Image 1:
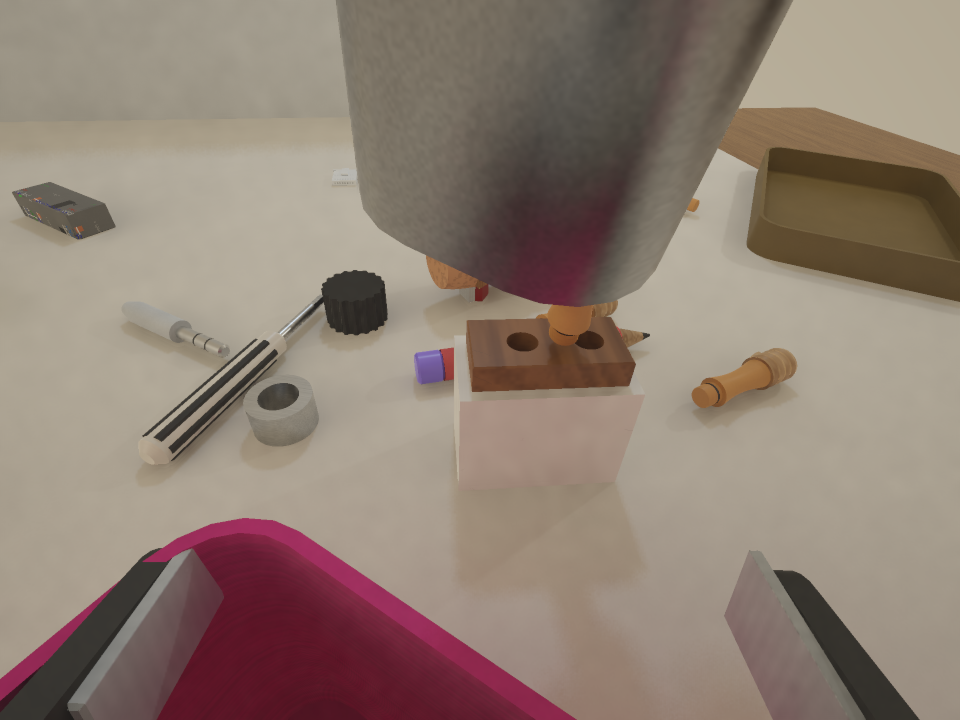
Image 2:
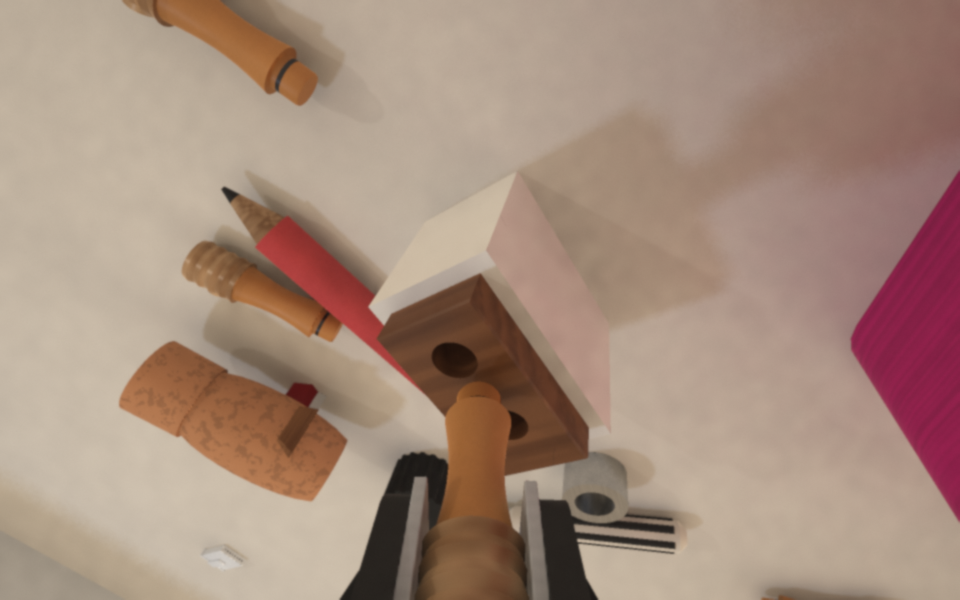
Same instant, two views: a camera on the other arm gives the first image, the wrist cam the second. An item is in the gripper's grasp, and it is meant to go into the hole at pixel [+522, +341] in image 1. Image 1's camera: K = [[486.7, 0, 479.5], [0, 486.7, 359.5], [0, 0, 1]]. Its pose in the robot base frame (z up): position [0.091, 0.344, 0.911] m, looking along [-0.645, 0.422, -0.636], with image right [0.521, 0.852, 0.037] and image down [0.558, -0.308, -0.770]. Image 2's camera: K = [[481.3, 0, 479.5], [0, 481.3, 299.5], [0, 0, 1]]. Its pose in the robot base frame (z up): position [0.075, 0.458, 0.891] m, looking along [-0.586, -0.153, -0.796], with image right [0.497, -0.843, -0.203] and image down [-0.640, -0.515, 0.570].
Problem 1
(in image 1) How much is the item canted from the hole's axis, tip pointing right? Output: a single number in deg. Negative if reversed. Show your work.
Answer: Tip at (563, 334)
10 mm back along its center line: (570, 313)
If it were straight, that would be at (568, 307)
The difference has a component of 3.3 px right
At about 3.42 px/mm, that's 3.3 / 3.42 = 1.0 mm
Its back end leans asin(1.0 / 10) = 6° that way, so its tip points left
Answer: -6
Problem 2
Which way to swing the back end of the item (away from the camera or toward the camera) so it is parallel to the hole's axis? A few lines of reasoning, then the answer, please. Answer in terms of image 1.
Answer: Tip at (563, 334)
10 mm back along its center line: (570, 313)
If it were straight, that would be at (568, 307)
The difference has a component of 4.1 px toward the camera
At about 1.84 px/mm, that's 4.1 / 1.84 = 2.2 mm
Its back end leans asin(2.2 / 10) = 13° that way, so its tip points away from the camera
Answer: Away
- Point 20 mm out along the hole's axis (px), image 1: (528, 286)
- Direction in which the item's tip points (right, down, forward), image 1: [-0.09, 0.60, 0.80]
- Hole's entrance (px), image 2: (506, 425)
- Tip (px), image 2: (478, 398)
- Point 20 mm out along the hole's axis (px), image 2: (490, 505)
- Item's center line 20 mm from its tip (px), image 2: (476, 470)
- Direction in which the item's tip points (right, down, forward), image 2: [0.02, -0.45, 0.90]
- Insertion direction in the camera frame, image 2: [0.20, -0.57, 0.80]
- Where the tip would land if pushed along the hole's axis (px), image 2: (481, 387)
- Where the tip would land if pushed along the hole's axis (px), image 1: (561, 342)
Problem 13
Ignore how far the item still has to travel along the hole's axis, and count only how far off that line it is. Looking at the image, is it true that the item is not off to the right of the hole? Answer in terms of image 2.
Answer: Yes
